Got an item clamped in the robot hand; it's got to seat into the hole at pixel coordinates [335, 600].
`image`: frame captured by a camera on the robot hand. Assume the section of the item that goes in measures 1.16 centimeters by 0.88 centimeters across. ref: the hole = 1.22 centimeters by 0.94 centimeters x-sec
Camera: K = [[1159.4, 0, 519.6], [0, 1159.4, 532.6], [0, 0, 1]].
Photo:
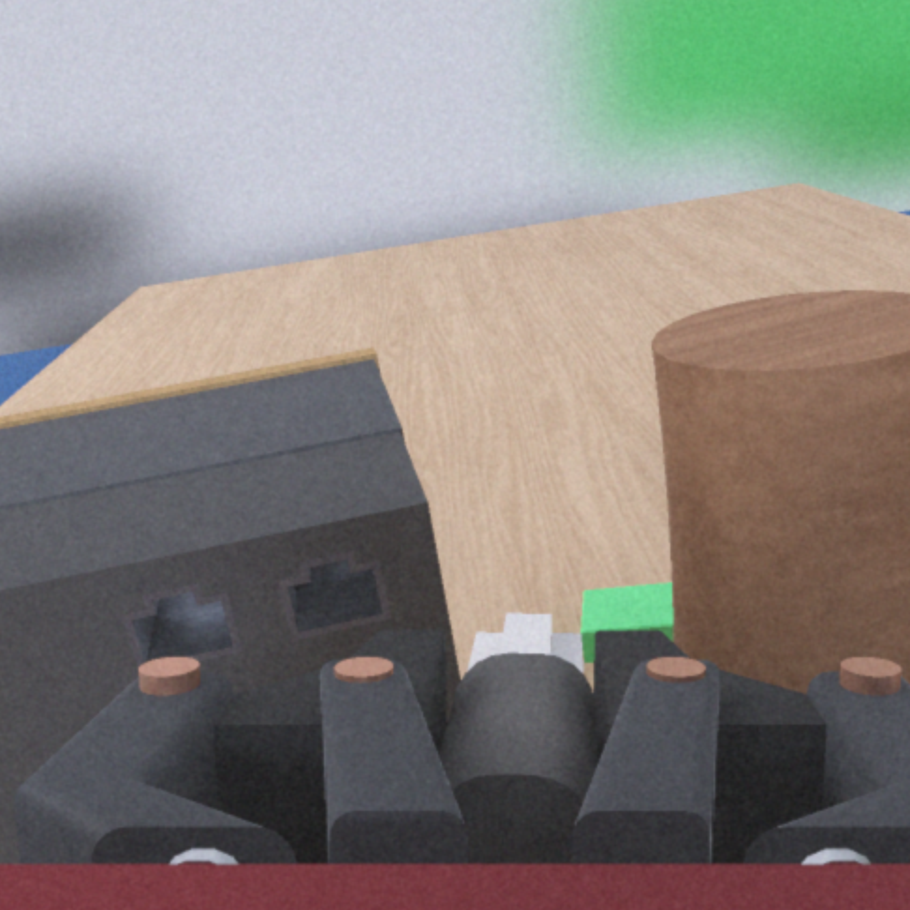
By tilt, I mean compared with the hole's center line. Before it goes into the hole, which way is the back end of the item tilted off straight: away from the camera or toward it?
The back end is tilted 11.9° toward the camera.
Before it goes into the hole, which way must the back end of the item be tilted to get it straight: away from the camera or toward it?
The back end must be tilted 11.9° away from the camera.
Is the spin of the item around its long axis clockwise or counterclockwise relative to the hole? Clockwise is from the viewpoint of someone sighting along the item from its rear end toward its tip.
clockwise
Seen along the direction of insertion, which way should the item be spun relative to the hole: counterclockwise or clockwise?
It should be spun counterclockwise.
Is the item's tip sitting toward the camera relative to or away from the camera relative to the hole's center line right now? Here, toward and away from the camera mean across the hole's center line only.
toward
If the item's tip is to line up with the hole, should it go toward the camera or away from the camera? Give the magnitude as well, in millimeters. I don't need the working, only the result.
away, 3.3 mm
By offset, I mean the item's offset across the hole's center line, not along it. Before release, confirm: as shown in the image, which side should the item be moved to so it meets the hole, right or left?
Left
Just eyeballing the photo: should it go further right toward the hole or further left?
It should go further left.
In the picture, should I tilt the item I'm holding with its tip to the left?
Yes
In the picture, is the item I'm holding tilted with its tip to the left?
No
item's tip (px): [528, 660]
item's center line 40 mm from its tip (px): [514, 824]
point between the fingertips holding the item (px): [520, 746]
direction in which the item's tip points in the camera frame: [0.04, -0.21, 0.98]
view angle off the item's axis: 18.6°
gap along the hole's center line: 38.5 mm
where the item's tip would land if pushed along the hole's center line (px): [471, 537]
